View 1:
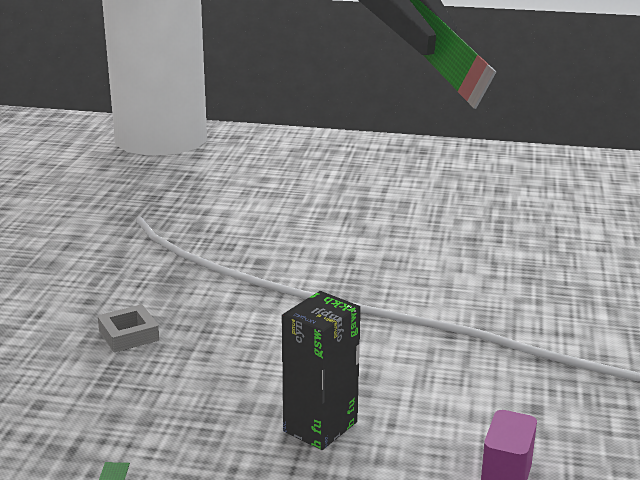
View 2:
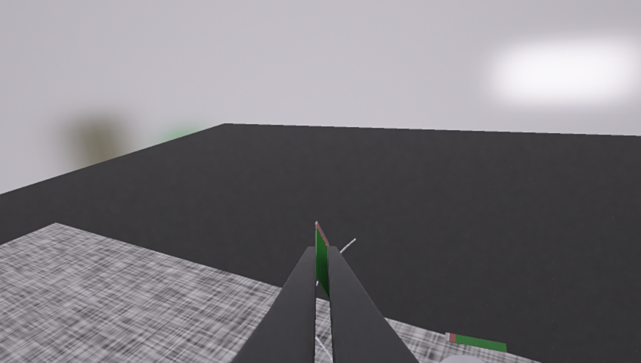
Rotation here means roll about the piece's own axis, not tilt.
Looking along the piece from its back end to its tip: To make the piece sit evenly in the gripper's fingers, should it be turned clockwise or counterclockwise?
Clockwise
